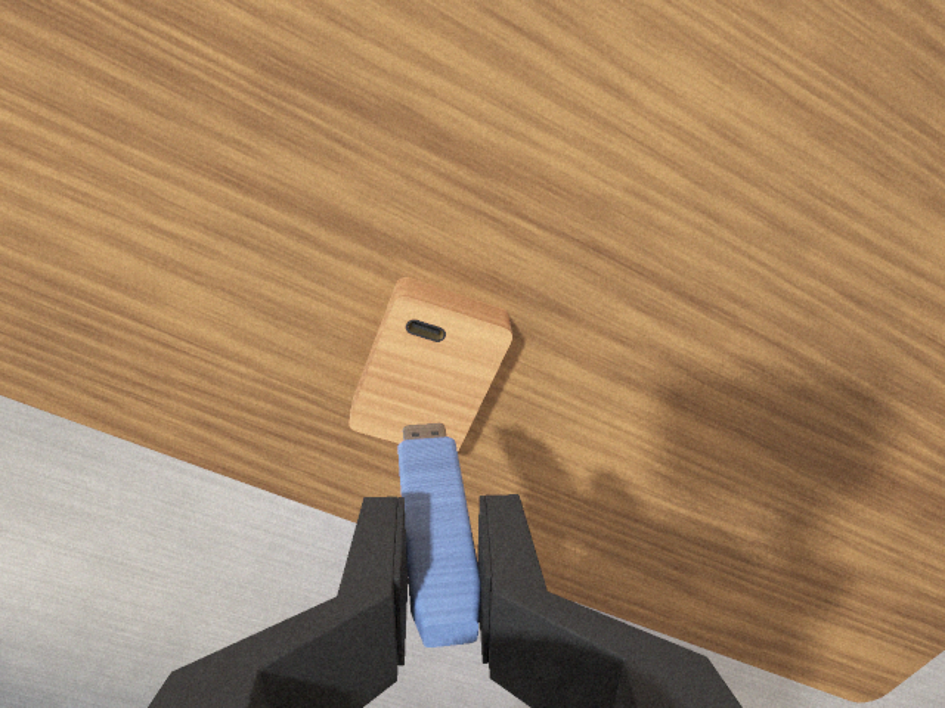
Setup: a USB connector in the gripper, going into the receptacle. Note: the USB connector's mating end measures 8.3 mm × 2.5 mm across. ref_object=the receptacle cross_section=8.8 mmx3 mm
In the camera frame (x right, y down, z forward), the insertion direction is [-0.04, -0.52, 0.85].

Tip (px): (423, 428)
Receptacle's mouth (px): (425, 330)
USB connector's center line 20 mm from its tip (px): (433, 501)
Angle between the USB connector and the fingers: 6°
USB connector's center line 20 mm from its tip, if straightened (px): (422, 498)
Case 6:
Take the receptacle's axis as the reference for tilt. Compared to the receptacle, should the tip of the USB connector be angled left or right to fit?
Right.
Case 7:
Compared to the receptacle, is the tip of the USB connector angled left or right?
Left.
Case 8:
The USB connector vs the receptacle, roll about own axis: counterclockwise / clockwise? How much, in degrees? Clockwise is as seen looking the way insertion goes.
21° counterclockwise
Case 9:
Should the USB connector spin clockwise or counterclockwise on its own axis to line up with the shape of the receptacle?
Clockwise
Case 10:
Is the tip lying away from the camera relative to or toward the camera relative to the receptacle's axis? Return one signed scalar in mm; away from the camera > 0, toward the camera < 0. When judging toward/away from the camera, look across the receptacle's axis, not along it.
-0.1
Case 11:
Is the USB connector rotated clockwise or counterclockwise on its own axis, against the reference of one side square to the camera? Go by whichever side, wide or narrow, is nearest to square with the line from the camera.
Clockwise
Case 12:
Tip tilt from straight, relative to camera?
2° toward the camera.
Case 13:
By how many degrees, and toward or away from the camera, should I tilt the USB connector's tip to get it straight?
2 degrees, away from the camera.
